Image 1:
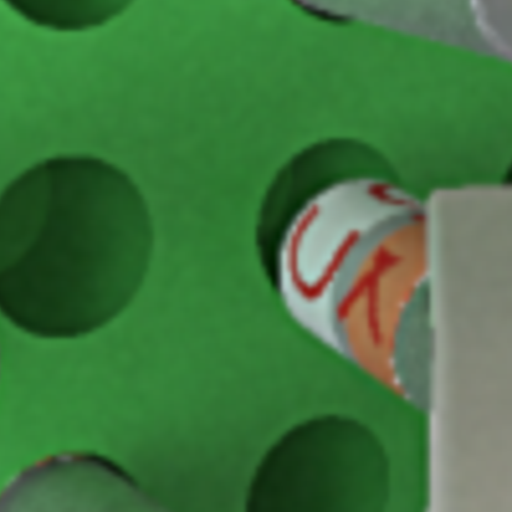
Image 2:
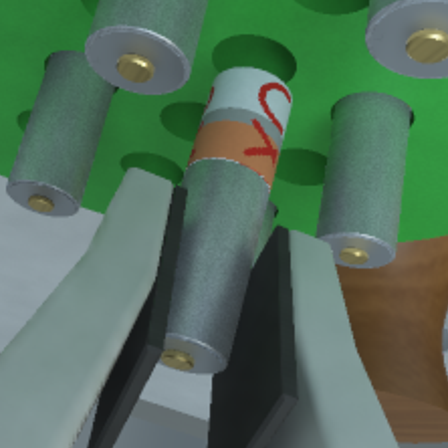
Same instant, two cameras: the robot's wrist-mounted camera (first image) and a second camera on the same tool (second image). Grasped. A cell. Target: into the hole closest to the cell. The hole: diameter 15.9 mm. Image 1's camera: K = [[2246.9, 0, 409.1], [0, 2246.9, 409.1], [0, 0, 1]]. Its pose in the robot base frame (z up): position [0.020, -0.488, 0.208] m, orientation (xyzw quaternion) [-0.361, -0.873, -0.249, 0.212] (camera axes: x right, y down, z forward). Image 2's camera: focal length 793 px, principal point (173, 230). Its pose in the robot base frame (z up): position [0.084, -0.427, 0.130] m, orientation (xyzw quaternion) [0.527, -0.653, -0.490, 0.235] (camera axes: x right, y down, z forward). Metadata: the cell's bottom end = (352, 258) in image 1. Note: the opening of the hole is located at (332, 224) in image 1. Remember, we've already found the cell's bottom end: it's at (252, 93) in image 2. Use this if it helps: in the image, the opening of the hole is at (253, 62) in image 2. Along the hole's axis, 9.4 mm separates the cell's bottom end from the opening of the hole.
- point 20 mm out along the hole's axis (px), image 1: (458, 276)
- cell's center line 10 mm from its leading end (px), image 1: (410, 295)
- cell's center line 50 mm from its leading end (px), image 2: (178, 355)
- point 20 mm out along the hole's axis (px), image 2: (234, 155)
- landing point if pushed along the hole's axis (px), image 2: (261, 51)
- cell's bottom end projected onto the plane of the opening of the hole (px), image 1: (296, 234)

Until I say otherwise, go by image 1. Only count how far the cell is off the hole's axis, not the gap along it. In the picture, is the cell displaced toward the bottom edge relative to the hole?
Yes

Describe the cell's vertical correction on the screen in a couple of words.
Move it up

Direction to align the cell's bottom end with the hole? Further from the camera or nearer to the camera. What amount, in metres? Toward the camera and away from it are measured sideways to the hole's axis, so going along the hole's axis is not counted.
further, 0.0033 m

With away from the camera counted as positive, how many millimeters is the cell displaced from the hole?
-3.3 mm

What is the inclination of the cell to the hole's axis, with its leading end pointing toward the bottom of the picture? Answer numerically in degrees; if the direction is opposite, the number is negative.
-5

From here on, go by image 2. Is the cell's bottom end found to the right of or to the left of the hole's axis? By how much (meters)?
right, 0.0008 m
